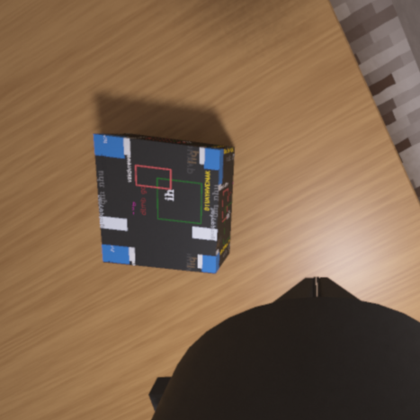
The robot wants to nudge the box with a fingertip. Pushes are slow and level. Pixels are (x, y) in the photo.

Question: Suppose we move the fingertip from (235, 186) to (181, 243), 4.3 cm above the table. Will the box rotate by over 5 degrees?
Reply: Yes
